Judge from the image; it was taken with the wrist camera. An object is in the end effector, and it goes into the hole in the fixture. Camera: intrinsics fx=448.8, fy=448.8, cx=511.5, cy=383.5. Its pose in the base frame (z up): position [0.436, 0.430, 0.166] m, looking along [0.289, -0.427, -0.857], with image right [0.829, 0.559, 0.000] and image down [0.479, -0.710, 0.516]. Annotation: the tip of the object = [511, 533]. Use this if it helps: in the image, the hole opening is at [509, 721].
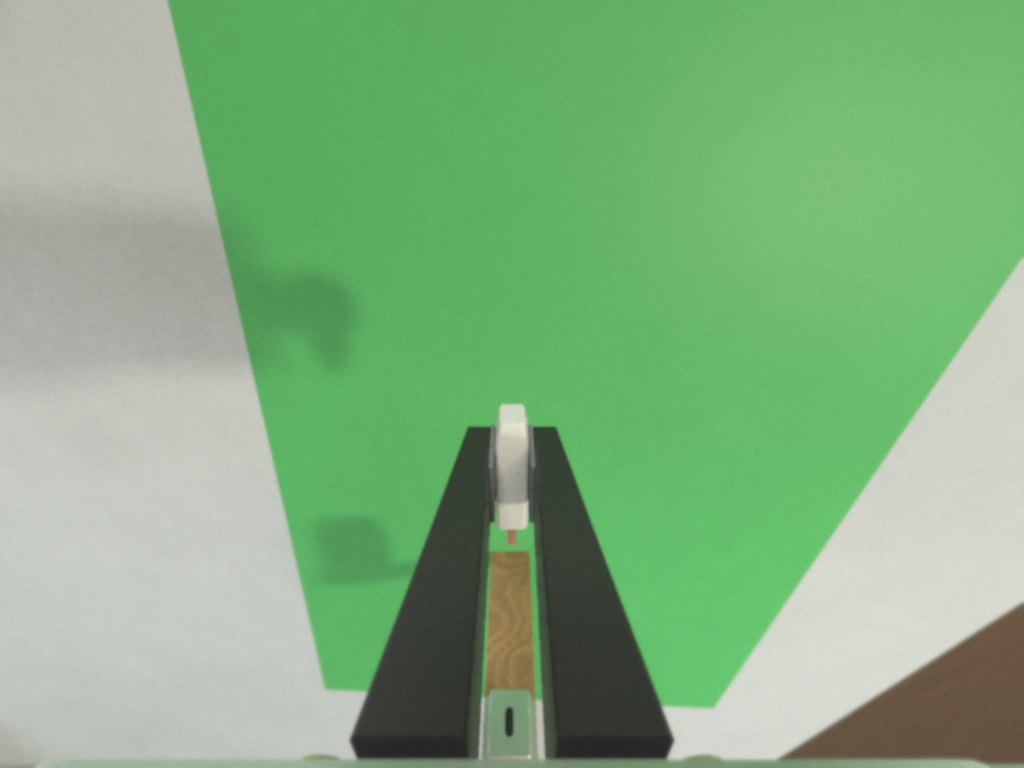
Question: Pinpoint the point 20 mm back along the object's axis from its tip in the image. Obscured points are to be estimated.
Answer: [511, 476]
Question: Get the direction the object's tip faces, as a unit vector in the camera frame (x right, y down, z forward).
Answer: [0.00, 0.86, 0.52]
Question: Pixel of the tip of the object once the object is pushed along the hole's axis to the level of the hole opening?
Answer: [511, 681]
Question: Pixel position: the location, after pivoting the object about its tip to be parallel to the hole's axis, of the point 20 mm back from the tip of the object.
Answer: [511, 476]
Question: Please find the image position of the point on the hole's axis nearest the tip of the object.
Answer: [508, 572]
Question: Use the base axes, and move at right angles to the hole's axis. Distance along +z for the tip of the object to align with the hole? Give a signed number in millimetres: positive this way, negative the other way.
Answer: 12.0
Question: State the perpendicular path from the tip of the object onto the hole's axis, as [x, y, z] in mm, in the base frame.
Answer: [-0.7, -0.4, 12.0]
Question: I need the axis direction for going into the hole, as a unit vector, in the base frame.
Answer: [0.56, -0.83, 0.00]
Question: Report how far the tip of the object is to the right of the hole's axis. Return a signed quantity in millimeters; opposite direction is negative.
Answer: 0.9
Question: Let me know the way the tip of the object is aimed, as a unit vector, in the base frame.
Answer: [0.56, -0.83, 0.00]
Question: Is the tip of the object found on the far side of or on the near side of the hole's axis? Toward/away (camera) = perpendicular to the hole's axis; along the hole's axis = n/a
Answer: Far side
